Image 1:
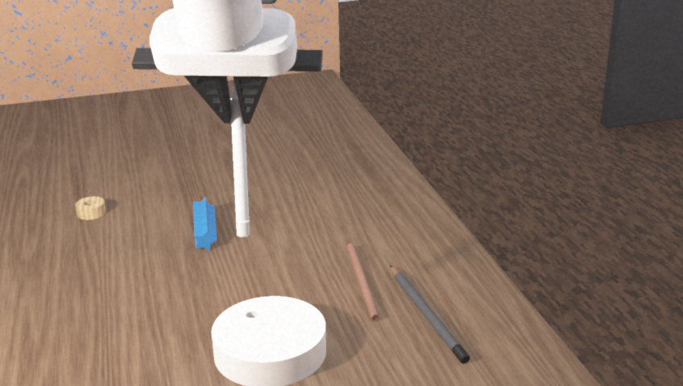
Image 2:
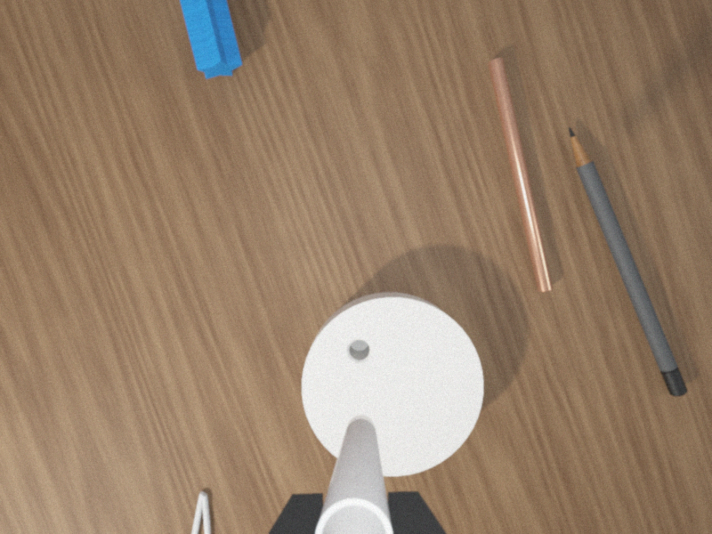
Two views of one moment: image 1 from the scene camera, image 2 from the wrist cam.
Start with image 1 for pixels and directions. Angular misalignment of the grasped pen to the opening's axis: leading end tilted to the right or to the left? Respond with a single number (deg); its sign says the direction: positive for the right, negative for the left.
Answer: -2

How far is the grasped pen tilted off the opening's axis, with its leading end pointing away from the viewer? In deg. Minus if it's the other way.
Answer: -14

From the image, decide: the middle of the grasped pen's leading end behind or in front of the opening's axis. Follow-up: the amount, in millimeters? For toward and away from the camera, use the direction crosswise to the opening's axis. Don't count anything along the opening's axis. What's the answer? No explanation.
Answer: 8.4 mm in front

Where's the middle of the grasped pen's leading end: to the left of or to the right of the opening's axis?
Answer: left
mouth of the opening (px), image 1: (252, 313)
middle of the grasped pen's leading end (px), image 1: (243, 235)
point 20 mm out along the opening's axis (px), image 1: (250, 291)
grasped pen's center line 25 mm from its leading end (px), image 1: (241, 202)
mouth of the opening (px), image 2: (359, 350)
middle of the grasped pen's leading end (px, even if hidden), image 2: (361, 429)
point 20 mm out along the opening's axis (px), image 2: (359, 361)
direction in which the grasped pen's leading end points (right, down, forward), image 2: [0.02, 0.19, 0.98]
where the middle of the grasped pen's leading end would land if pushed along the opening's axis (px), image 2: (359, 368)
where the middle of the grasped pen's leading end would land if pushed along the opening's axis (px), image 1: (250, 320)

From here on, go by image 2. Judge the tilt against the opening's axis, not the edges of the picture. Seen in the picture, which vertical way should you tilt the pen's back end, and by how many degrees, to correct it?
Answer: Down, 14°

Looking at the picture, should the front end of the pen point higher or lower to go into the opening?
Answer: higher
